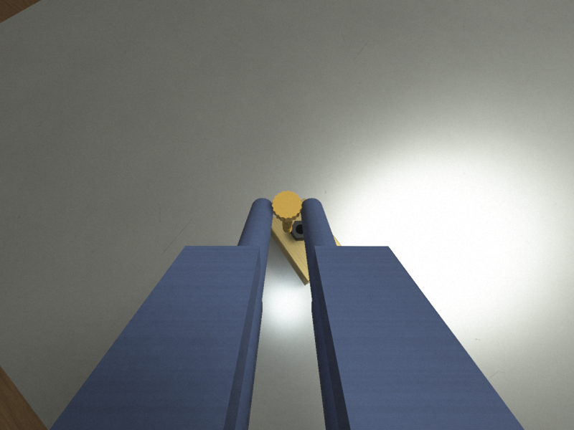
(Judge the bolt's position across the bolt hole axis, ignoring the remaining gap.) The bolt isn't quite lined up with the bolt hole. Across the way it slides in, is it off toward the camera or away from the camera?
toward
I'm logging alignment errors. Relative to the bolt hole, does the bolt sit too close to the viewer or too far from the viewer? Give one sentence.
It sits too close to the viewer.
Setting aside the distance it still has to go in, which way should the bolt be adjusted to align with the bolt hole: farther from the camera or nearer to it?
Farther
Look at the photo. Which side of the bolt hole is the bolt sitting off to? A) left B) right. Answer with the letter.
A
